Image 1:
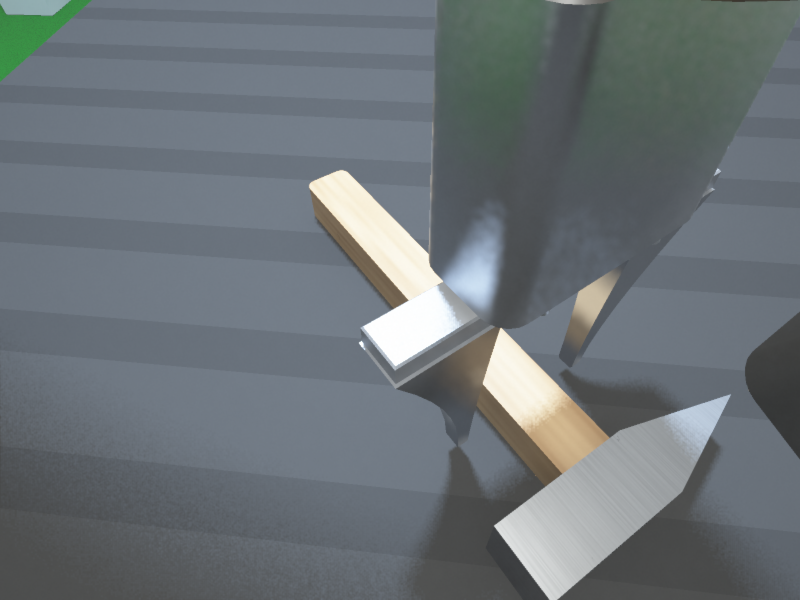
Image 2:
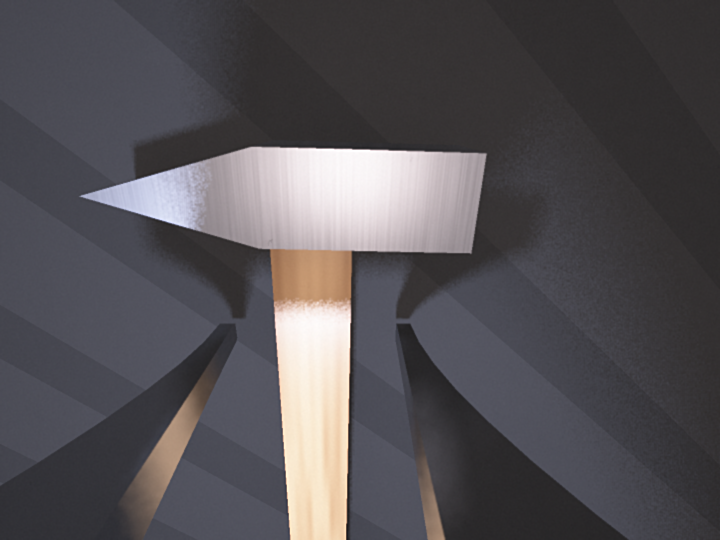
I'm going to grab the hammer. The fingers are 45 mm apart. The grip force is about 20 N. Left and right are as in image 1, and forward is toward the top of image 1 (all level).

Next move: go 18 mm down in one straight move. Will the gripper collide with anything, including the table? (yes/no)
yes
